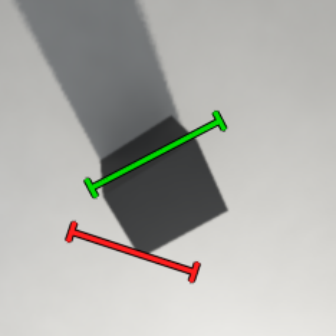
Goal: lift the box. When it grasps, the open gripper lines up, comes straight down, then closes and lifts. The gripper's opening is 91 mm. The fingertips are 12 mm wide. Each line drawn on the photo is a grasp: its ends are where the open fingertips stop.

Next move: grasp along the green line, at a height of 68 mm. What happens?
It's held firmly, and lifts cleanly.
